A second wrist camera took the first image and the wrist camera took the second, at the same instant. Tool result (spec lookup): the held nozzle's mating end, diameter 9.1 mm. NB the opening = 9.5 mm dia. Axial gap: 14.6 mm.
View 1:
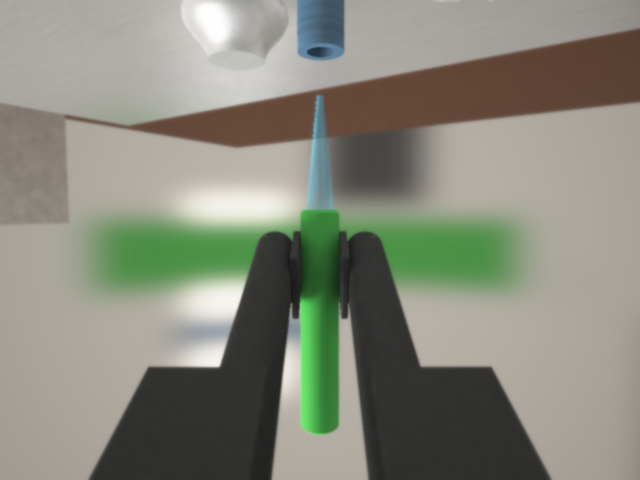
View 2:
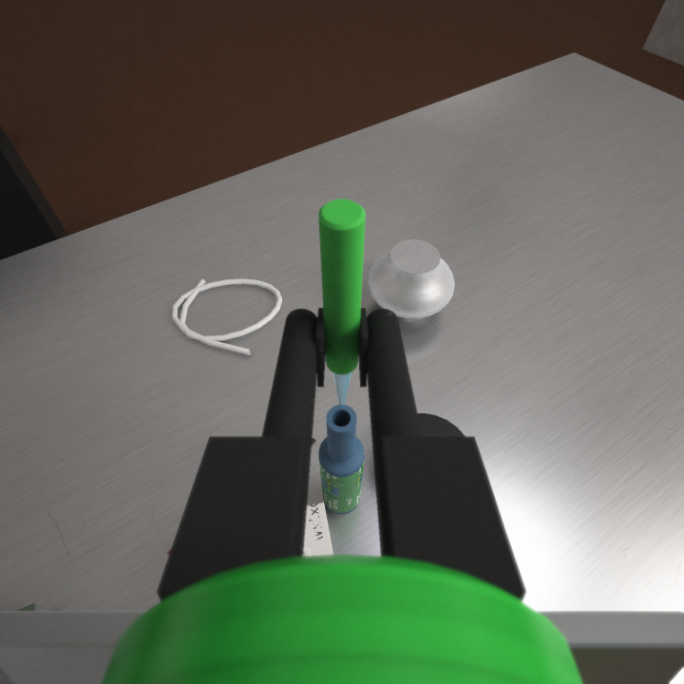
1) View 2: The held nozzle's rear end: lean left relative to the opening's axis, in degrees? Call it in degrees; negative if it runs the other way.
0

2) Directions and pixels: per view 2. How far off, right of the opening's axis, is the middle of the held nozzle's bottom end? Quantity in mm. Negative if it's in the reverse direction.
0.3

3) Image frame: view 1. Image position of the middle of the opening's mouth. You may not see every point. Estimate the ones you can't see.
[320, 52]

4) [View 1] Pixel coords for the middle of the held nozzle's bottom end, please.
[320, 95]

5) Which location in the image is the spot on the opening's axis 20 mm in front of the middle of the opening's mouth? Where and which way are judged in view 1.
[320, 113]

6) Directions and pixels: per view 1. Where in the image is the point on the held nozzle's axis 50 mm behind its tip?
[320, 244]

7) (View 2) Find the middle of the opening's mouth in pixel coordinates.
[341, 418]

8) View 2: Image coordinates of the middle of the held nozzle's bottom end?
[341, 406]

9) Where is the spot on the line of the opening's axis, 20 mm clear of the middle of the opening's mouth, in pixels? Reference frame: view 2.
[341, 398]

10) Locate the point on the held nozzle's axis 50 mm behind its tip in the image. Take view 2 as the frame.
[341, 345]

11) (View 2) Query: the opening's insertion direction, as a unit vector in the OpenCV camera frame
[0.00, 0.59, 0.81]

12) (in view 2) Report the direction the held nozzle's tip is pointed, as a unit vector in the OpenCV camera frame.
[0.00, 0.59, 0.81]

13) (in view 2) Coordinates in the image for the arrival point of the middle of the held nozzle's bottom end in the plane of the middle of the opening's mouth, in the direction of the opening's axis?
[341, 420]

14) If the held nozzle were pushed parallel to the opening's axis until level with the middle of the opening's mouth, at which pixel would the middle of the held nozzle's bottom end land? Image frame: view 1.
[320, 51]
